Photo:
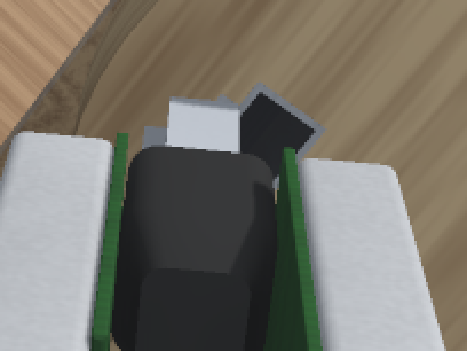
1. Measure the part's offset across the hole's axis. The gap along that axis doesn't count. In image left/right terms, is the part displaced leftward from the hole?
Yes
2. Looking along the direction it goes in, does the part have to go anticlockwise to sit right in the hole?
No
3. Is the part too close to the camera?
Yes.
